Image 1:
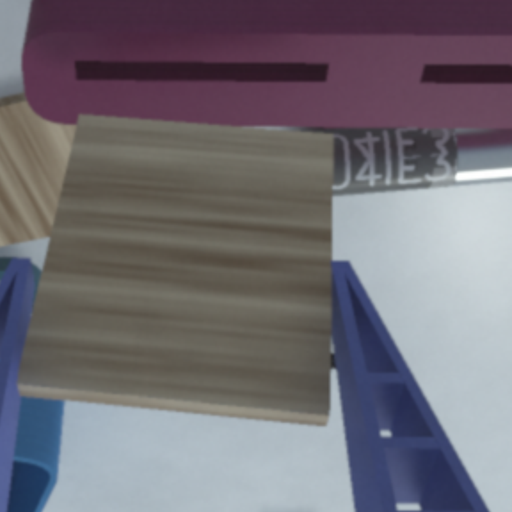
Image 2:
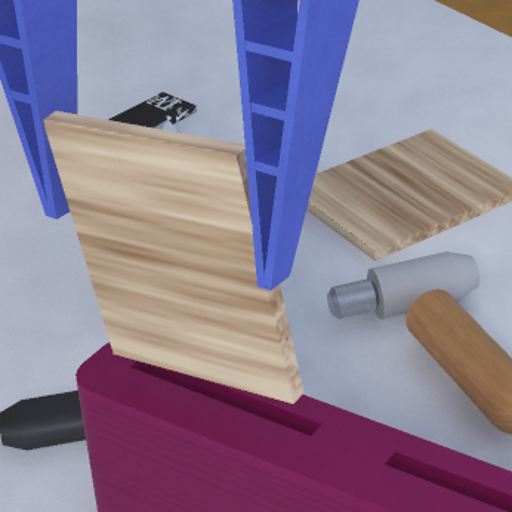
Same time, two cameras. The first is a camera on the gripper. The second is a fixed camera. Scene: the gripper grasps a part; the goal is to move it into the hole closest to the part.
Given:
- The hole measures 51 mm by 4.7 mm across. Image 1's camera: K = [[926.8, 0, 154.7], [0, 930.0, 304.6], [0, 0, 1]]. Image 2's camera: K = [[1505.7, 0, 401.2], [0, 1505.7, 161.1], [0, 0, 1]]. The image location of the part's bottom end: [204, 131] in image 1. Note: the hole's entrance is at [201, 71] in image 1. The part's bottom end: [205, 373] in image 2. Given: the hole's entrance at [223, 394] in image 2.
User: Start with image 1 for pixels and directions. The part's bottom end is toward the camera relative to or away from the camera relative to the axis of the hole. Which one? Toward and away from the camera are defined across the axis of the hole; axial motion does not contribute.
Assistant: away
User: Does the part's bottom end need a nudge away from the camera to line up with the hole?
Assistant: no
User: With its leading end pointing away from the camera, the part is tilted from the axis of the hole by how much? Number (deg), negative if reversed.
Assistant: -4
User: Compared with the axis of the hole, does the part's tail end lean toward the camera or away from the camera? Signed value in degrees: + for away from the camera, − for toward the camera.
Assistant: 4
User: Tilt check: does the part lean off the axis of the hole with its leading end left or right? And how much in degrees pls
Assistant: 6 degrees right
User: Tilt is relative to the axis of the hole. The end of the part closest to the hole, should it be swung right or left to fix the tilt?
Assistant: It should be swung left.
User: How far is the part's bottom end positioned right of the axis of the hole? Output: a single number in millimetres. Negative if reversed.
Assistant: 0.4
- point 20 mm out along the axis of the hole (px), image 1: [203, 137]
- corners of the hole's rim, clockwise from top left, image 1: [74, 60], [329, 63], [326, 82], [76, 80]
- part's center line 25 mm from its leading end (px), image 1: [192, 226]
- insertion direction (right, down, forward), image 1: [0.02, -0.77, 0.63]
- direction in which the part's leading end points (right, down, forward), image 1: [0.12, -0.81, 0.57]
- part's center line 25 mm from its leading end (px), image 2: [181, 282]
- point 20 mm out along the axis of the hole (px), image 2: [216, 324]
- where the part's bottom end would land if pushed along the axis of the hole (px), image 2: [209, 411]
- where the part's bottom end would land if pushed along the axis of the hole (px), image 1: [203, 96]
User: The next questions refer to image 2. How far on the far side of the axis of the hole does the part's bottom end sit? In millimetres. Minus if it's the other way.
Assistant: -5.2
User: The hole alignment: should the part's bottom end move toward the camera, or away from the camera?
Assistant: away
